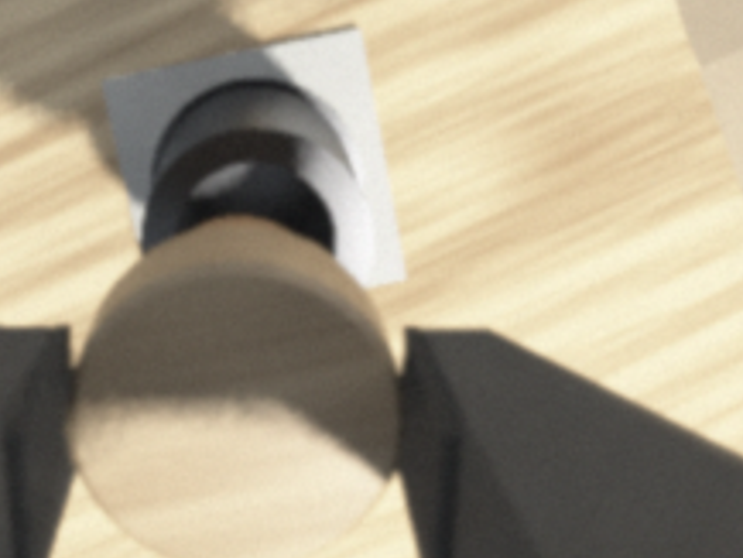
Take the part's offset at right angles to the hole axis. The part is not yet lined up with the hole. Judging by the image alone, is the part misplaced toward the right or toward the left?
Toward the left
